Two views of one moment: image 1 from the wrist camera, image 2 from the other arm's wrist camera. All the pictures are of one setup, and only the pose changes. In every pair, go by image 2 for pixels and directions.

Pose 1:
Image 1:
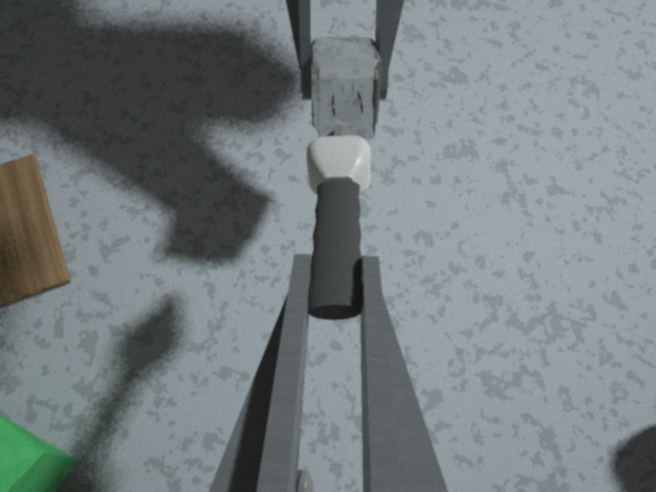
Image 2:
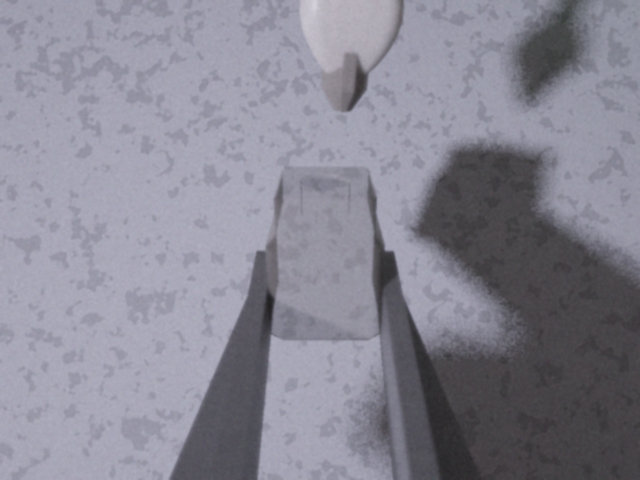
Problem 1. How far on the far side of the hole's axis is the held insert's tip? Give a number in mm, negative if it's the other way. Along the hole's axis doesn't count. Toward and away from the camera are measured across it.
1.3
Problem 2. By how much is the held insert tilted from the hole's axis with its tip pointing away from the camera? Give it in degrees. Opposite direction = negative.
1

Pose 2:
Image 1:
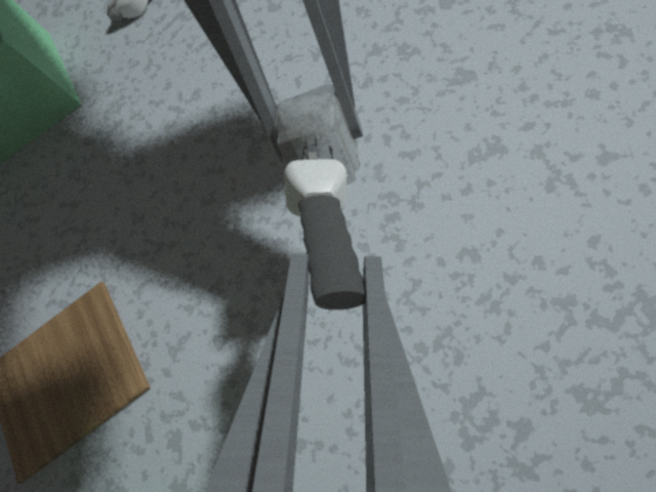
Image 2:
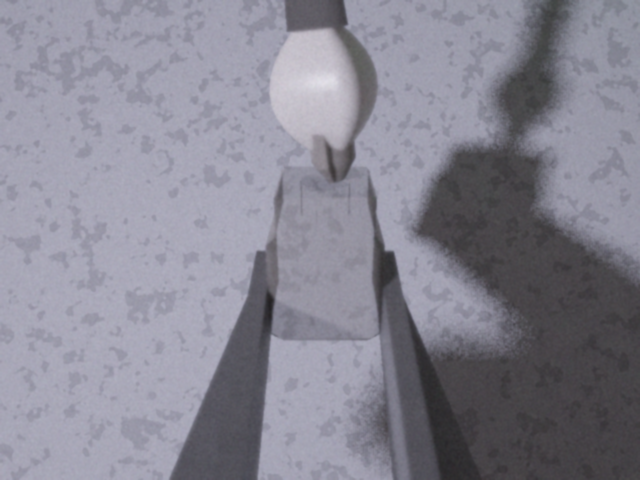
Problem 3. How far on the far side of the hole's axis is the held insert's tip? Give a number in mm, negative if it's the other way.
-0.4
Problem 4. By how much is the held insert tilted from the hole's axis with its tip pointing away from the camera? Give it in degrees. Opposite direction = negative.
4
